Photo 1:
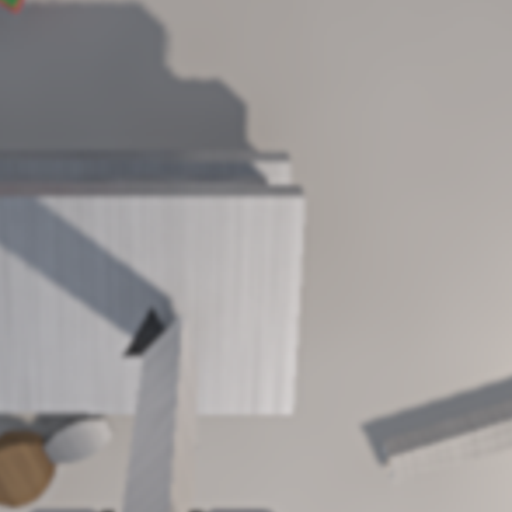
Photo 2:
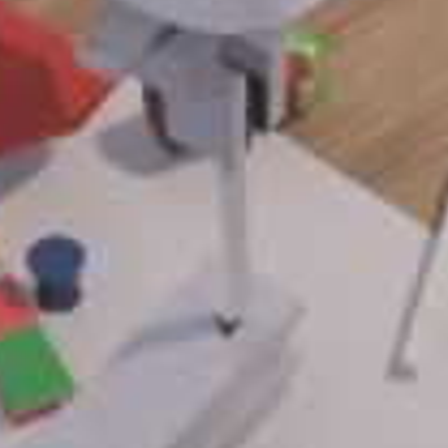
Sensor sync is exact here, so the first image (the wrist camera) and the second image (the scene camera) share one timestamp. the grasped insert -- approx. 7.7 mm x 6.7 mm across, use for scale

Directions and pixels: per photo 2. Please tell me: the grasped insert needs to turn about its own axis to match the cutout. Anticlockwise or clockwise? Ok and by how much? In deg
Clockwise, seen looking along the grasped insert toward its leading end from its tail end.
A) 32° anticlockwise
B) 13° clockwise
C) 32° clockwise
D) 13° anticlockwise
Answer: D

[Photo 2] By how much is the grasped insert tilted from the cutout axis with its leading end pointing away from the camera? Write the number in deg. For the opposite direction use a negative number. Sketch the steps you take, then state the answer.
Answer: If it were straight, the grasped insert would be seen about 41° from end-on
It's seen about 39° from end-on
Its tail end leans 41 - 39 = 2° nearer to the camera, so its leading end points further from the camera
Answer: 2

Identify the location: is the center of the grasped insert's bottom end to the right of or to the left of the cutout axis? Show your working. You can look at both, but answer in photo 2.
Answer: Leading end at [234, 312], cutout at [227, 326]
Gap along the axis ≈ 2.3 mm
Pushed straight in, it lands at [234, 318]
Its miss has a component of 6.3 px to the right
Scale that way ≈ 3.8 px/mm
Offset = 6.3 / 3.8 = 1.7 mm
Answer: right

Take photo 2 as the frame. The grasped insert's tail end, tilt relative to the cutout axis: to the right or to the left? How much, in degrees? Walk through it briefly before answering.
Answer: Leading end at [234, 312]
50 mm back along its center line: [228, 186]
If it were straight, that would be at [232, 181]
The difference has a component of 4.6 px to the left
At about 4.05 px/mm, that's 4.6 / 4.05 = 1.1 mm
Its tail end leans asin(1.1 / 50) = 1° that way, so its leading end points to the right
Answer: left, 1°

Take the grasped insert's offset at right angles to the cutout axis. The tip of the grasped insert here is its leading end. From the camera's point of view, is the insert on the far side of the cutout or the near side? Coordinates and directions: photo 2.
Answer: The far side

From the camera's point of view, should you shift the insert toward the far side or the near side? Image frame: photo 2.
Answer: The near side
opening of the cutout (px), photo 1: [151, 339]
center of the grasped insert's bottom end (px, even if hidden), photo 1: [175, 343]
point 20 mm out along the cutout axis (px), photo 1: [151, 391]
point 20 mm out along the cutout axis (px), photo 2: [227, 276]
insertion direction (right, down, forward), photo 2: [-0.01, 0.73, 0.68]
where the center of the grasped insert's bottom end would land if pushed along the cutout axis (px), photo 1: [174, 338]

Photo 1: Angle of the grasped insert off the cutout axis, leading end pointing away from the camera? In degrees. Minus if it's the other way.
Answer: 0
